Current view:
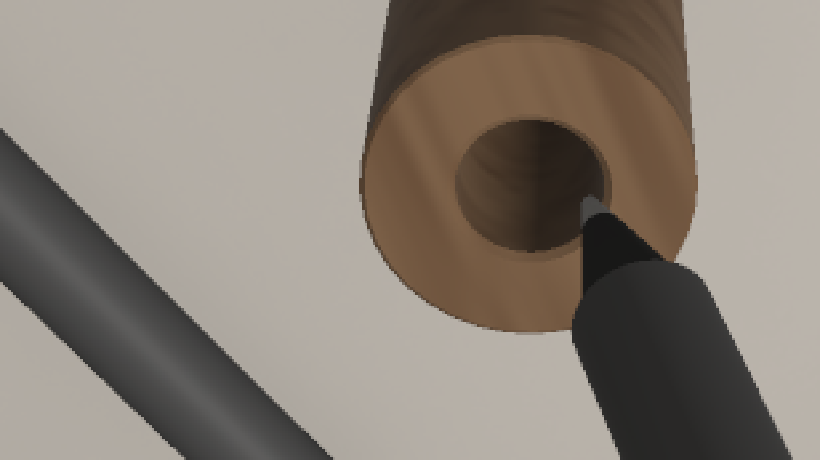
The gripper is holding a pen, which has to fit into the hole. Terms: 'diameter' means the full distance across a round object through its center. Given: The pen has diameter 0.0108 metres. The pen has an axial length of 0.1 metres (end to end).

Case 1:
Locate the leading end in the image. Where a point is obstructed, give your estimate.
[588, 201]
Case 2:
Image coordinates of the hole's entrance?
[530, 189]
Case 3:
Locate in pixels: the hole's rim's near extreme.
[531, 122]
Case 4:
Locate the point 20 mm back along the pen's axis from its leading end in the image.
[651, 340]
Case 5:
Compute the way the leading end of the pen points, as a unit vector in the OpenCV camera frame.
[-0.37, -0.51, 0.78]
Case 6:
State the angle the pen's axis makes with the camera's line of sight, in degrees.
34
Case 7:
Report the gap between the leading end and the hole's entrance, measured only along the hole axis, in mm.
7.6
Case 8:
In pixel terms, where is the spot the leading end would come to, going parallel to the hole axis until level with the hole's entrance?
[588, 161]
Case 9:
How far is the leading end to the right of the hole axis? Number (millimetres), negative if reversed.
4.7
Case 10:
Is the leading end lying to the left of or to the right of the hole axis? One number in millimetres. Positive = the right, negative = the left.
4.7
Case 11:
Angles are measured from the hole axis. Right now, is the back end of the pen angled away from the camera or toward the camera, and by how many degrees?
Away from the camera, 6 degrees
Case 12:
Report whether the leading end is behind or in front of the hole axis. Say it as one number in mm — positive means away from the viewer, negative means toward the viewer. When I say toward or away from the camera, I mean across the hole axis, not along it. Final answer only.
-2.7
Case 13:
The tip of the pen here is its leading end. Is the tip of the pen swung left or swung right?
It's swung left.
